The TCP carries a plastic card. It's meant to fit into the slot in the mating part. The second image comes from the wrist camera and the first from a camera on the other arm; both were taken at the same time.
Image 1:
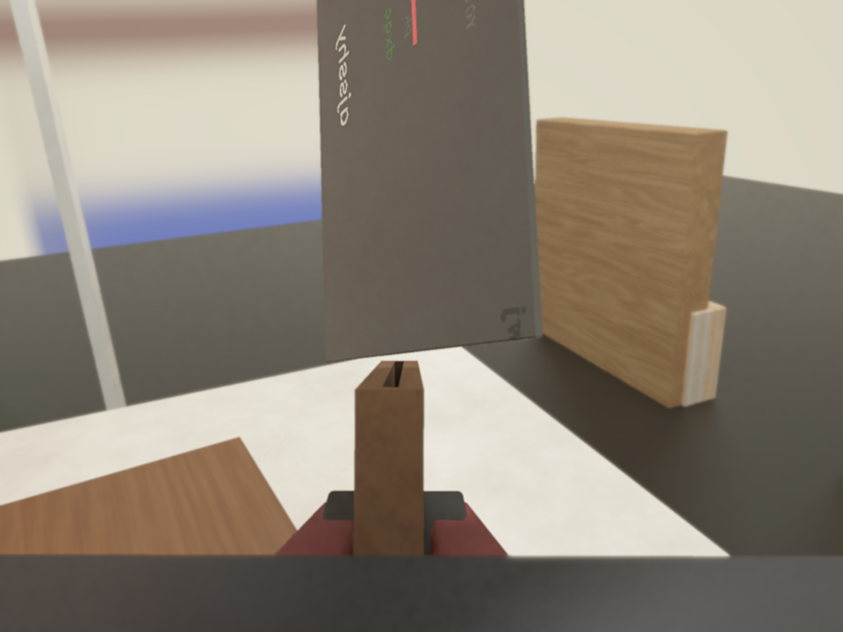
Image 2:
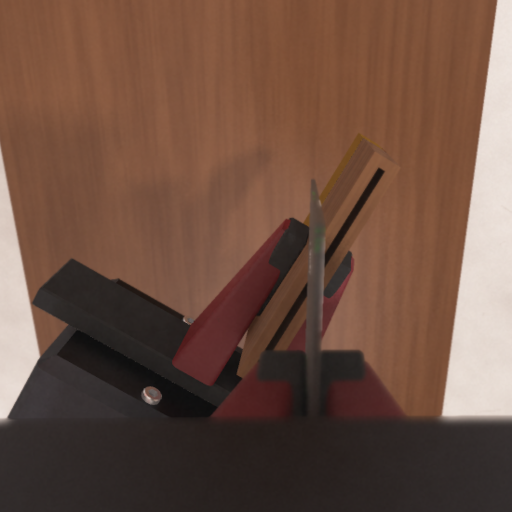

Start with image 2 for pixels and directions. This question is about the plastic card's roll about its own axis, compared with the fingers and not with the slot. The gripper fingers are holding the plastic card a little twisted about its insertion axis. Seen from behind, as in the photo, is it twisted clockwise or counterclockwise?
Clockwise
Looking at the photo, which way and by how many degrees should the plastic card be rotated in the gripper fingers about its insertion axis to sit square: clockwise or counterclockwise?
counterclockwise, 2°
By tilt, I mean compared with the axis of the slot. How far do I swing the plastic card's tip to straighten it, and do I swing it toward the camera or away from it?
5°, toward the camera
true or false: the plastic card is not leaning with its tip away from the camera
false
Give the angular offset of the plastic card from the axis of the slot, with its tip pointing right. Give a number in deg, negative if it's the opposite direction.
0
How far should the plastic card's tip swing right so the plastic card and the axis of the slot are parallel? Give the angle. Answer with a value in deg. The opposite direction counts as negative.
0
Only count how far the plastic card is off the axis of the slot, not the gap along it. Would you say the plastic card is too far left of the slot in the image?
Yes
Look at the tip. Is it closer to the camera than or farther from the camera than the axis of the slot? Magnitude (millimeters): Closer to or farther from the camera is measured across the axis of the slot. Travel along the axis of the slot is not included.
Farther, 5.6 mm
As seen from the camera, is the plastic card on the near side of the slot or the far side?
far
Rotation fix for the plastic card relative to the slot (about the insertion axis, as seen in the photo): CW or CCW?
CW
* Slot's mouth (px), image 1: (396, 370)
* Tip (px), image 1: (405, 353)
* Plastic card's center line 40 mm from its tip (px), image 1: (395, 62)
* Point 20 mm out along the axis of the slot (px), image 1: (396, 228)
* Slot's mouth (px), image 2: (316, 273)
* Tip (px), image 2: (308, 301)
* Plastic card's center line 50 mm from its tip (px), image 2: (309, 374)
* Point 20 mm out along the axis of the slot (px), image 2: (317, 301)
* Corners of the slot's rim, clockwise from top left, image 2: (377, 169), (383, 173), (259, 372), (253, 368)
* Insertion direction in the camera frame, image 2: [-0.01, -0.16, 0.99]
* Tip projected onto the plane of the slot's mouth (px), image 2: (309, 297)
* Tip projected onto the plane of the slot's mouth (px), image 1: (405, 372)
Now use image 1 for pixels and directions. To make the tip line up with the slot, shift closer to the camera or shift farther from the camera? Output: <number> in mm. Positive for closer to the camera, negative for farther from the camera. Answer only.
-5.7
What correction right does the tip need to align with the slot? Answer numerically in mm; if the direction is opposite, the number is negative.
-1.3
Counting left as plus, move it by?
1.3 mm
